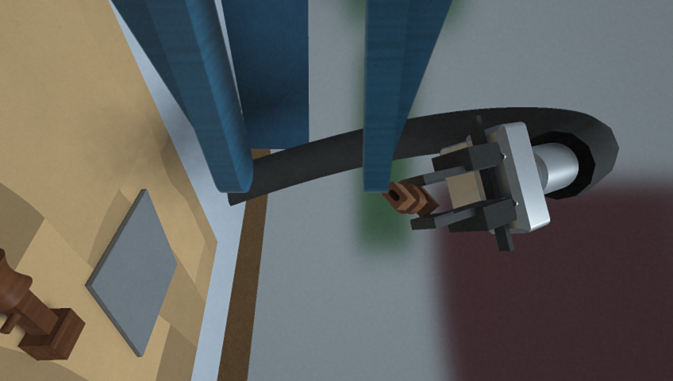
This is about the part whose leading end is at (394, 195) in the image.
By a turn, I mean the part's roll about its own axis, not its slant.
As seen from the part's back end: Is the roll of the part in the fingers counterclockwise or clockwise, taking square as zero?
clockwise
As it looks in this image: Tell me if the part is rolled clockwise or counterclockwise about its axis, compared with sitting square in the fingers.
counterclockwise
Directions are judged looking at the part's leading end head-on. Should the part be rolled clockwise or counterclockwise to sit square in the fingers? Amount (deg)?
clockwise, 29 degrees
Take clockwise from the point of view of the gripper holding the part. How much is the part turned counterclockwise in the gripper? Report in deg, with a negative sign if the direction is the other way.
-29
